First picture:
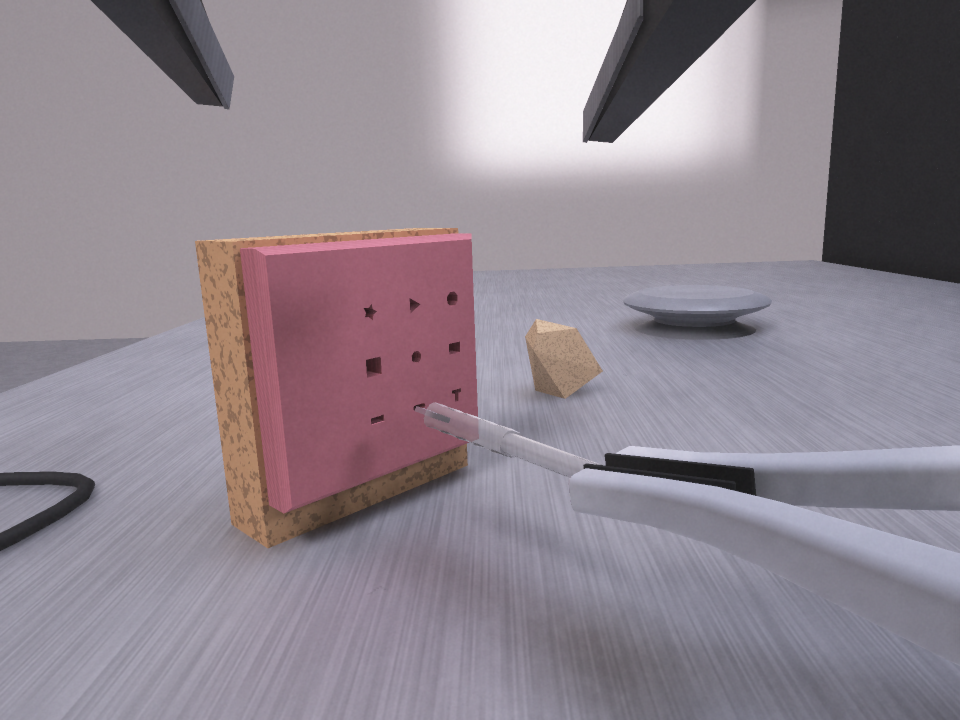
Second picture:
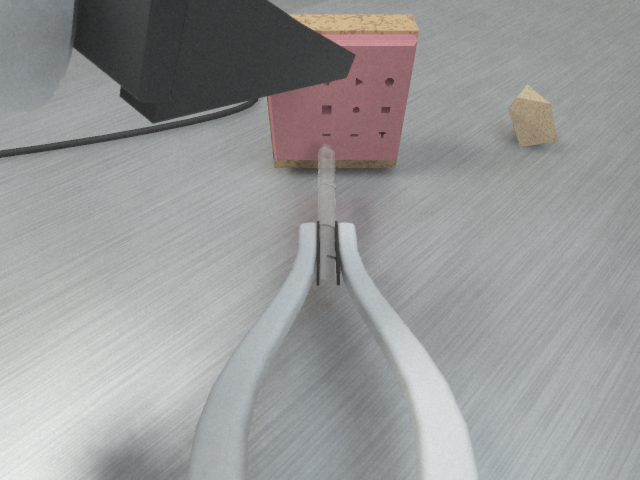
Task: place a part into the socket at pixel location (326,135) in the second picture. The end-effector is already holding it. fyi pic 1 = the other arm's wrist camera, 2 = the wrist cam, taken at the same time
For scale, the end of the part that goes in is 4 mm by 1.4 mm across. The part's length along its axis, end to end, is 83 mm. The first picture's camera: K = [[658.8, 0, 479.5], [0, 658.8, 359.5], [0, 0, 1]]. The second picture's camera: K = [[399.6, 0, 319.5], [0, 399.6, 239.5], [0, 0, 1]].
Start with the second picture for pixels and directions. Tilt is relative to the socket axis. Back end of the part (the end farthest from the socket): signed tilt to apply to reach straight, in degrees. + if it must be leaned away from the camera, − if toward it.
-3.6°
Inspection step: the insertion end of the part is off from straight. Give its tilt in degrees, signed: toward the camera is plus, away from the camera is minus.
3.6°
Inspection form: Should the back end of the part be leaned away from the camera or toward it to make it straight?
The back end should be leaned 3.6° toward the camera.
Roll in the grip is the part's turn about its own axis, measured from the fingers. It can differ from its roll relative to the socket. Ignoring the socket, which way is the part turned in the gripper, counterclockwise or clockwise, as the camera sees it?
It's turned clockwise in the gripper.
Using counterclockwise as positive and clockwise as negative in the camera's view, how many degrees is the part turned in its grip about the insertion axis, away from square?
-26.4°
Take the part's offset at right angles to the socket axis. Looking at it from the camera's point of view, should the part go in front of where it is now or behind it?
behind
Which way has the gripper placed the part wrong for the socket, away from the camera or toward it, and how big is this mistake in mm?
Toward the camera, 6.7 mm.
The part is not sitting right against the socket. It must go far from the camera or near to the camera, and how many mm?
Far from the camera, by 6.7 mm.
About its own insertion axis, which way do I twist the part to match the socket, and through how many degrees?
Counterclockwise, through 26.4 degrees.
